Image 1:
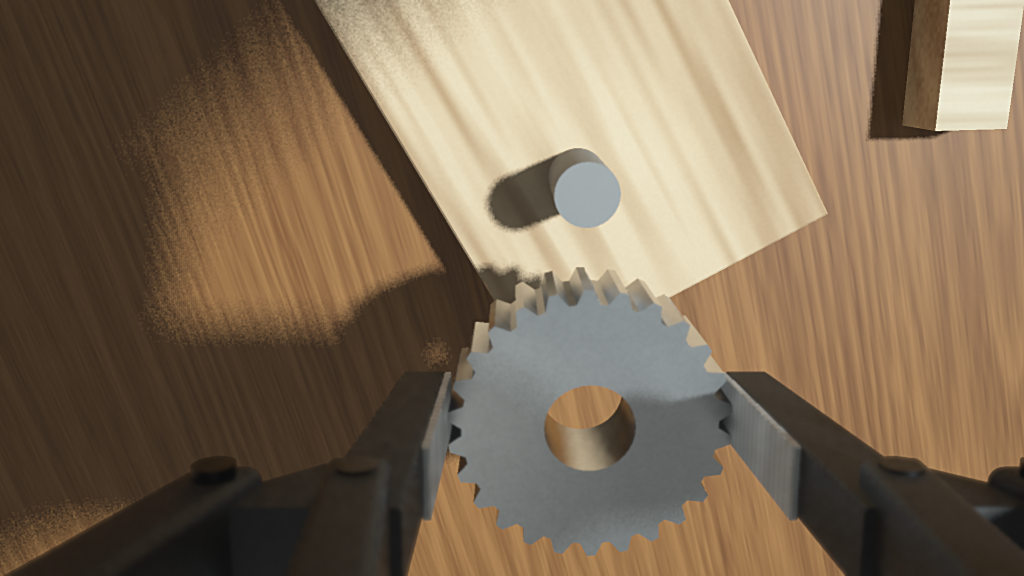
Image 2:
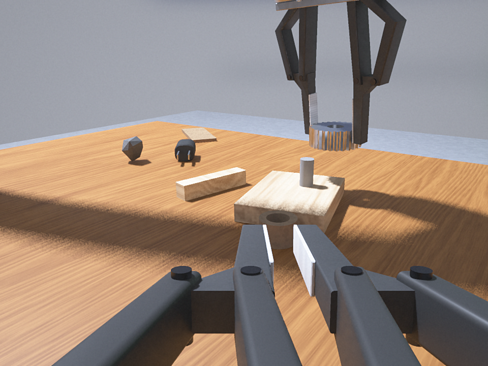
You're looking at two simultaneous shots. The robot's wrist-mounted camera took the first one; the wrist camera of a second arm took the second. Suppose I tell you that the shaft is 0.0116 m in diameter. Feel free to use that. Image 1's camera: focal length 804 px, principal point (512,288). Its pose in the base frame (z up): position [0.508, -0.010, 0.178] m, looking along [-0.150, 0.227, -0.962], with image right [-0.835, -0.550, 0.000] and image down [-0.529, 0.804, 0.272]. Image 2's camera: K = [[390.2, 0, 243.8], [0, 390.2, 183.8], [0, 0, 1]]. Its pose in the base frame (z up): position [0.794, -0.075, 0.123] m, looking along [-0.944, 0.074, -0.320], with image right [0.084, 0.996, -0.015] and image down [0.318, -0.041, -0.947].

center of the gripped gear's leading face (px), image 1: (581,391)

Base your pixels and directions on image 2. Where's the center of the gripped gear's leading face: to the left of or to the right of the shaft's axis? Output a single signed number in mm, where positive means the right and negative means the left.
+22.6

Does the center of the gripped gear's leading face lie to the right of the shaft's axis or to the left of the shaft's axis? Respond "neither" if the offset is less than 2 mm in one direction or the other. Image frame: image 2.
right
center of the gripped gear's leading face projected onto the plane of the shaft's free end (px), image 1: (578,375)

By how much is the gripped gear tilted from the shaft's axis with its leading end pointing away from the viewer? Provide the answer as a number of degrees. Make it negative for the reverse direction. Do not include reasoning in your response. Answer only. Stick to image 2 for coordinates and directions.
+1
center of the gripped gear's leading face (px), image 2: (334,144)
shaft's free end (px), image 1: (587,195)

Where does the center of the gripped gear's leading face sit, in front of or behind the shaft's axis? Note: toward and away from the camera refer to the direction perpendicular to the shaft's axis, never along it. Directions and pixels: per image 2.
behind

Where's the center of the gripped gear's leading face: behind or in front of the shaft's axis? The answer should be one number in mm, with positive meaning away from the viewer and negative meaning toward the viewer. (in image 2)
+25.0
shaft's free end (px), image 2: (307,158)
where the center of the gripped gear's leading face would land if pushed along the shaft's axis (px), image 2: (334,152)

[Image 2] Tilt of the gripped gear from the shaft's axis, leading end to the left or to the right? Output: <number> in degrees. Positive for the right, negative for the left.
+1
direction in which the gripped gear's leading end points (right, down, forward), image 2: [0.04, 0.94, 0.34]
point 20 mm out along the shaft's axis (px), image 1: (599,216)
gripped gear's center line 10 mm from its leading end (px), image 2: (335,133)
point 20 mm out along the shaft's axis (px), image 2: (308,135)
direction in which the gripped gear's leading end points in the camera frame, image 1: [0.00, -0.24, 0.97]
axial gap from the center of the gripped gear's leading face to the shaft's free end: 7.1 mm
